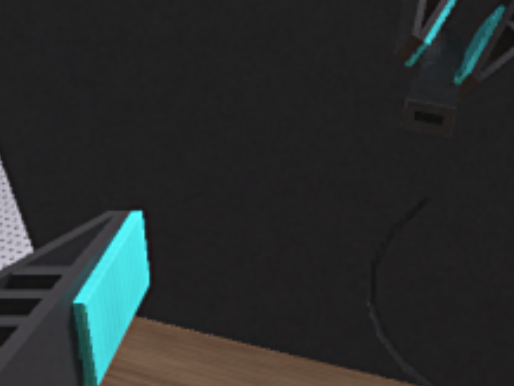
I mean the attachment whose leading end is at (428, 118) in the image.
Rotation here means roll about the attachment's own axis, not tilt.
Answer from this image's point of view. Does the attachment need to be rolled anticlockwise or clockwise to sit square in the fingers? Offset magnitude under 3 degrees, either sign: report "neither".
Clockwise
